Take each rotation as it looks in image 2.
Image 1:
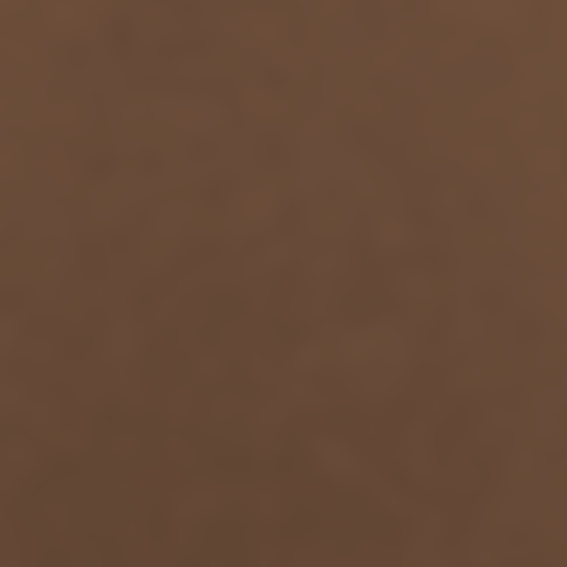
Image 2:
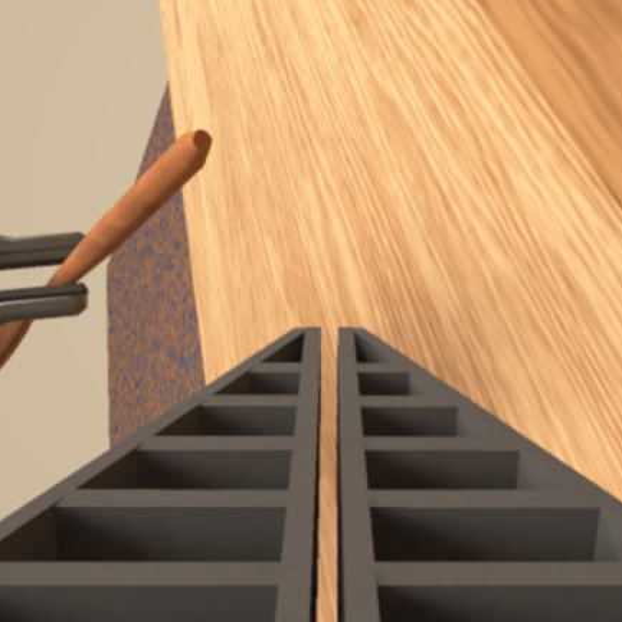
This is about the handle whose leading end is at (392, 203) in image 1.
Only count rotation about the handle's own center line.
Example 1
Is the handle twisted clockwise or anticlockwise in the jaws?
clockwise

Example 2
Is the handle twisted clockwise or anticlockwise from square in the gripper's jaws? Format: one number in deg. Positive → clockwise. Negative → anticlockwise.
20
